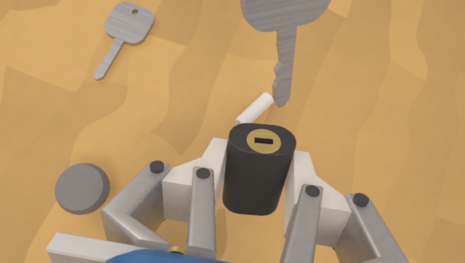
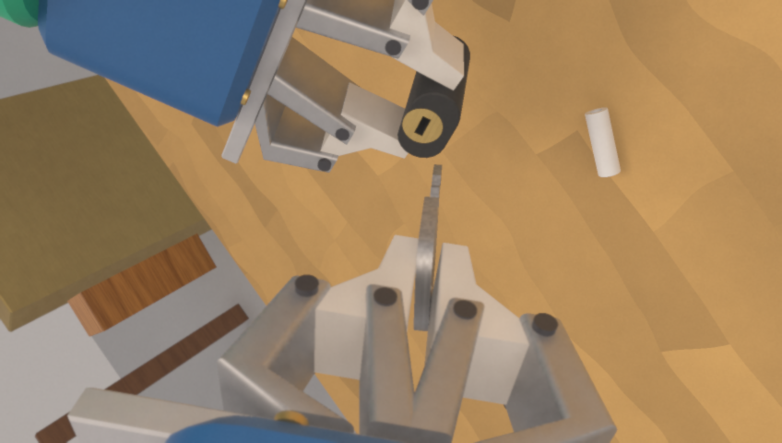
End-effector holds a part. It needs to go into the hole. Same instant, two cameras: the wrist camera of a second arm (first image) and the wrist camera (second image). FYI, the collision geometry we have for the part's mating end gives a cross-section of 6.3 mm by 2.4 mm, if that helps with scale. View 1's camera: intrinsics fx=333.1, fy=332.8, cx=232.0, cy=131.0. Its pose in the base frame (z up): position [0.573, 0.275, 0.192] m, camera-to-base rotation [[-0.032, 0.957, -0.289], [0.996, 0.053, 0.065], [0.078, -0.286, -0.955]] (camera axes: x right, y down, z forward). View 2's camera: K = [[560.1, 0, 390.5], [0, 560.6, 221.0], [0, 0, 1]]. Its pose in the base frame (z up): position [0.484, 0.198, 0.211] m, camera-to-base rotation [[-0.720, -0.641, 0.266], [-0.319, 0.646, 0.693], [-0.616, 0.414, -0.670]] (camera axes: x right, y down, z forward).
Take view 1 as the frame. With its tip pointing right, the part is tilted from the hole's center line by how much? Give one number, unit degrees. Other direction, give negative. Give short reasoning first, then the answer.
Tip at (279, 105)
30 mm back along its center line: (285, 25)
If it were straight, that would be at (297, 26)
The difference has a component of 12.0 px left
At about 3.41 px/mm, that's 12.0 / 3.41 = 3.5 mm
Its tail end leans asin(3.5 / 30) = 7° that way, so its tip points right
Final answer: +7

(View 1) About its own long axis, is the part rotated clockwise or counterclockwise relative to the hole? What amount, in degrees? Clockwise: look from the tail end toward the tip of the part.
23 degrees counterclockwise

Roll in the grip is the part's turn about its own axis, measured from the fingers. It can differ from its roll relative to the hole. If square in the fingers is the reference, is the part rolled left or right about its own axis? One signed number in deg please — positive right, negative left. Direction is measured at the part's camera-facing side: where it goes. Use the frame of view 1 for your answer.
+6

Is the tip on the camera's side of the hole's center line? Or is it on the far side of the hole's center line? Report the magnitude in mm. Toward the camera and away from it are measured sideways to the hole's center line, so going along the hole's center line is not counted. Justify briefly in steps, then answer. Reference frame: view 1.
View 1: tip at (279, 105), hole at (263, 140)
View 2: tip at (438, 167), hole at (422, 126)
Let g be the gap along the axis, d the offset away from view 1's camera, and s the offset to the right in view 1
s ≈ 2.8 mm
In view 1 it looks 13.6 mm out along the axis: 0.72 g + 0.7 d - 0.01 s = 13.6
In view 2 it looks 7.5 mm across the axis (right is positive): 0.92 d - 0.39 s = 7.5
Solving: g = 9.8 mm, d = 9.3 mm
Final answer: 9.3 mm to the far side
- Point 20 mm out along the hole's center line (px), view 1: (273, 96)
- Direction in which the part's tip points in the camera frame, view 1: [0.04, 0.73, 0.68]
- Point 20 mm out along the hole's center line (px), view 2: (412, 165)
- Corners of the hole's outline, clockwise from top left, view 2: (422, 115), (431, 119), (422, 136), (413, 132)
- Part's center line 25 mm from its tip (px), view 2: (432, 216)
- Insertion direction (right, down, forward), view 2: [0.18, -0.68, 0.71]
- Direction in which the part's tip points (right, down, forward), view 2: [0.13, -0.60, 0.79]
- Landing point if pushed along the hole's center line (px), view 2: (441, 148)
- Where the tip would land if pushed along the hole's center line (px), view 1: (274, 125)

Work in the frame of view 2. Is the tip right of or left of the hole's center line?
Right

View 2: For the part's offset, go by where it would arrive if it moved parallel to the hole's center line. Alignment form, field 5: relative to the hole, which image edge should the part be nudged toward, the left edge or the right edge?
Left edge
